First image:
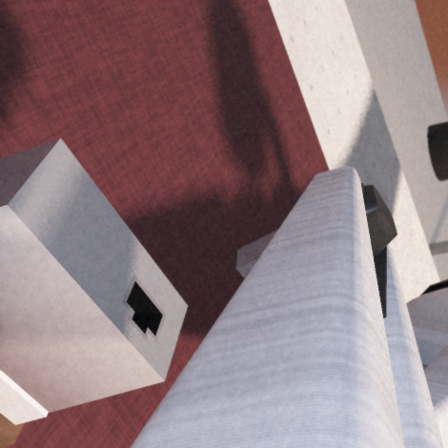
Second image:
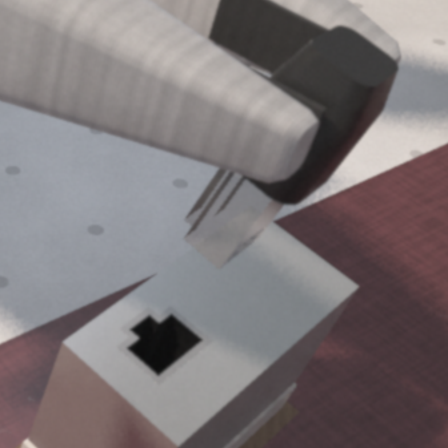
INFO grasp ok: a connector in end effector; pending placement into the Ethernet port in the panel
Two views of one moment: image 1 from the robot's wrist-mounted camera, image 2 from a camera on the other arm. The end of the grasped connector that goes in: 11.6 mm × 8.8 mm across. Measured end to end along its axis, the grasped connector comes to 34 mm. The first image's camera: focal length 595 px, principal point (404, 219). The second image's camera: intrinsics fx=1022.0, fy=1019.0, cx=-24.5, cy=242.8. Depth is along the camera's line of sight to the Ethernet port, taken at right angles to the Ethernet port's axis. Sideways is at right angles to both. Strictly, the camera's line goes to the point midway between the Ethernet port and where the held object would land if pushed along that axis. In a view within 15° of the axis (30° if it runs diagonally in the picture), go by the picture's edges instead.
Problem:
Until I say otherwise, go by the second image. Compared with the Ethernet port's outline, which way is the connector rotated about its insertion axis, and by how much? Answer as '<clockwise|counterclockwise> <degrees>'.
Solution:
counterclockwise 3
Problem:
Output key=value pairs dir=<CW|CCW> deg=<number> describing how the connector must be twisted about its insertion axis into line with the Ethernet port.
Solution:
dir=CW deg=3
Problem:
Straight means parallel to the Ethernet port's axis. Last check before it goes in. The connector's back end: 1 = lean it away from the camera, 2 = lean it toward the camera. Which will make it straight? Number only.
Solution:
2
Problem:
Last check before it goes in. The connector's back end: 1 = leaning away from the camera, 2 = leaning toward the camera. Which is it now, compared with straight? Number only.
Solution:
1
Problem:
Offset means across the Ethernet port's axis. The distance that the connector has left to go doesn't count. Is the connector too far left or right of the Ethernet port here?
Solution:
right
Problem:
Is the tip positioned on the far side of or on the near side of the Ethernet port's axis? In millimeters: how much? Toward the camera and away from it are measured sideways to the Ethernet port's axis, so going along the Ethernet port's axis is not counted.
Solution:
Near side, 0.3 mm
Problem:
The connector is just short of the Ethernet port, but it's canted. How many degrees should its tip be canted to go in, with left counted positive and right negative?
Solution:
-8°
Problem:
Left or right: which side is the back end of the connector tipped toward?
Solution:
Right
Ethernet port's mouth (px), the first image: (145, 308)
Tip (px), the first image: (251, 275)
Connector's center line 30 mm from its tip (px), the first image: (368, 217)
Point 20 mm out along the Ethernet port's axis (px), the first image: (224, 285)
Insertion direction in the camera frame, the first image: [-0.95, 0.28, 0.12]
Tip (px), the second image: (221, 239)
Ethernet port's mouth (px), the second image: (165, 344)
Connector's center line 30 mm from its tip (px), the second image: (337, 80)
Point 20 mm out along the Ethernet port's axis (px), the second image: (203, 264)
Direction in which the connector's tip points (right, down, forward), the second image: [-0.31, 0.65, 0.69]
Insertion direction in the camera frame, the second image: [-0.15, 0.66, 0.73]
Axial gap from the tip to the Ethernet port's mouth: 26.3 mm
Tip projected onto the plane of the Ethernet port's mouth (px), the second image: (168, 347)
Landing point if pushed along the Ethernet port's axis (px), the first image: (146, 306)
